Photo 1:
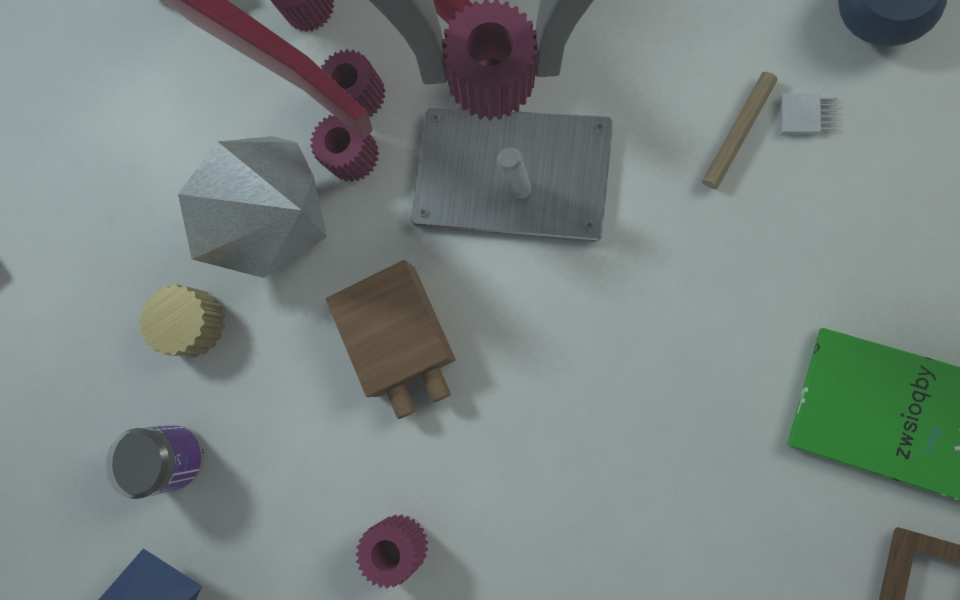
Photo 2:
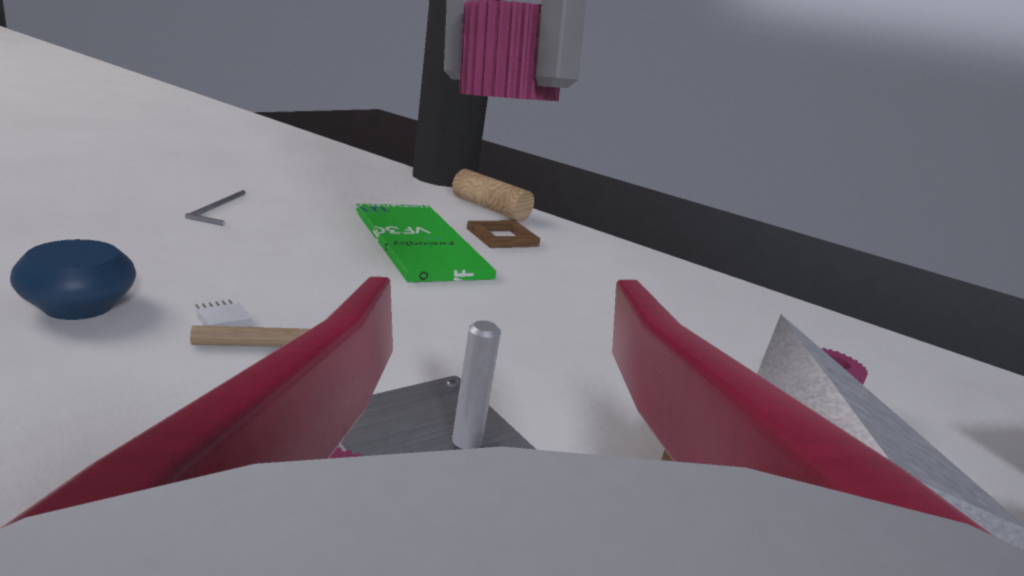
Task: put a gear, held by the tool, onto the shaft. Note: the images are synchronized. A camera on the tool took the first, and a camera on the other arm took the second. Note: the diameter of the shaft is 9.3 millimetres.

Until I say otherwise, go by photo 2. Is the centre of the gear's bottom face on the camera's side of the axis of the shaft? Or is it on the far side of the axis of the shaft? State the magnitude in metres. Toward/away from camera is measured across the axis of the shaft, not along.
0.000 m

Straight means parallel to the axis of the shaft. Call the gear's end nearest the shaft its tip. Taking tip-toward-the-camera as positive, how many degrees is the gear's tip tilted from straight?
6 degrees

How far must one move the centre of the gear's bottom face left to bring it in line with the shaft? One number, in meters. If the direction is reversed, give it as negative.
-0.003

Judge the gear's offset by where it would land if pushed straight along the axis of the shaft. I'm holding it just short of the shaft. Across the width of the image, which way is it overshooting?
To the left.
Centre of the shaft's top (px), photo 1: (509, 158)
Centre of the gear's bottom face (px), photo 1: (491, 78)
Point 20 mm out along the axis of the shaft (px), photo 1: (502, 139)
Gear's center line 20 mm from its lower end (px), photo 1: (489, 44)
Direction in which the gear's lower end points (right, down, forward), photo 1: [0.03, 0.12, 0.99]
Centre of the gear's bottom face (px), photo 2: (509, 97)
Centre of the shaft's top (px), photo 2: (485, 325)
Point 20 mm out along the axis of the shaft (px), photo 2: (496, 260)
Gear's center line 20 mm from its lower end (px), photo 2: (515, 9)
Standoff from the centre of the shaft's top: 0.063 m
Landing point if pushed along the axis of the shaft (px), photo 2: (474, 323)
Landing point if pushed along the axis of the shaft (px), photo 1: (515, 152)

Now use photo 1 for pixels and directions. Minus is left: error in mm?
3 mm

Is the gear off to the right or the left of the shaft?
It's off to the right.
